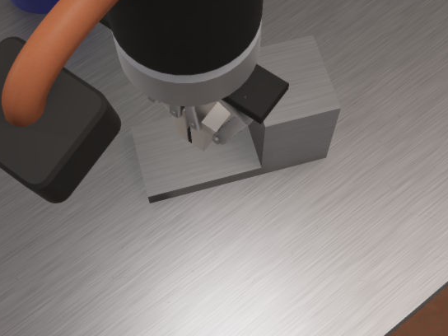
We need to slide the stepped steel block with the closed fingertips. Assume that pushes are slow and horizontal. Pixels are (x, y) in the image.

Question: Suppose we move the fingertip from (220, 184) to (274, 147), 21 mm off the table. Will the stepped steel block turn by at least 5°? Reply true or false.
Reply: true
